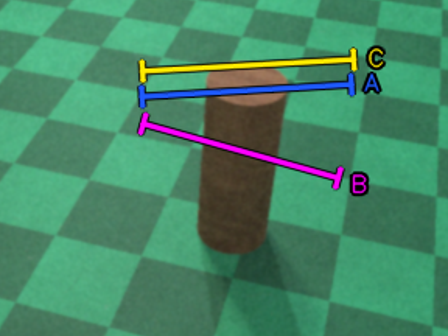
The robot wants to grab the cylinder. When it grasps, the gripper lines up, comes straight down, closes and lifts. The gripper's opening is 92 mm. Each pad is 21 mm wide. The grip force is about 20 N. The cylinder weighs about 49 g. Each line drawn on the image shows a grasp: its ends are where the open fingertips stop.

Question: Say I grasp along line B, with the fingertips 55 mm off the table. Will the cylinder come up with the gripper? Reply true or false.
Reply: true
